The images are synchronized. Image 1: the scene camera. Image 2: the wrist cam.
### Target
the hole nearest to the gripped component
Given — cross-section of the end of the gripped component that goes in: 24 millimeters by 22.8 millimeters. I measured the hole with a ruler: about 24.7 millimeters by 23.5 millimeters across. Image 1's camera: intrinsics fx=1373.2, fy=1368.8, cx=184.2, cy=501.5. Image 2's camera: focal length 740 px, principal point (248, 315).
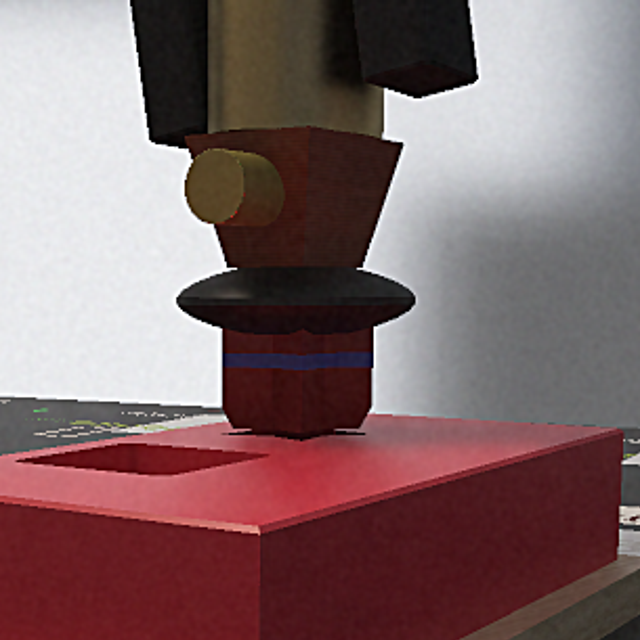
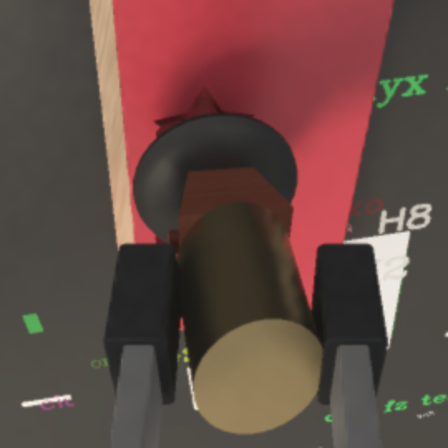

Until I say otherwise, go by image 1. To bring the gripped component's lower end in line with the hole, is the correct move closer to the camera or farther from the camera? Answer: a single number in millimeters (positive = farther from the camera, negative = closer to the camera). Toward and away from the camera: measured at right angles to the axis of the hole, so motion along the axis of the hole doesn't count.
0
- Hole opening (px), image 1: (294, 431)
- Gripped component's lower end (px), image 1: (294, 426)
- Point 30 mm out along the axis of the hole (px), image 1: (296, 244)
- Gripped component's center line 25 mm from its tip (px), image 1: (295, 270)
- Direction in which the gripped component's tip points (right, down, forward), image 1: [0.00, 0.99, 0.16]
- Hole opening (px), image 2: (204, 131)
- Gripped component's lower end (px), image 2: (204, 133)
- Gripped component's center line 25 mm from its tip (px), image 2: (219, 201)
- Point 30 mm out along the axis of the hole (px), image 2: (222, 214)
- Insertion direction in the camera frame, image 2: [-0.17, -0.76, 0.63]
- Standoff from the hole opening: 1 mm
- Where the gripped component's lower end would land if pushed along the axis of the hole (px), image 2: (204, 131)
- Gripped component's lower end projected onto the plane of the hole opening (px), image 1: (294, 431)

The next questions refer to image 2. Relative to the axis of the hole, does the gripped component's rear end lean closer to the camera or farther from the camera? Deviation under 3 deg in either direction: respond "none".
none
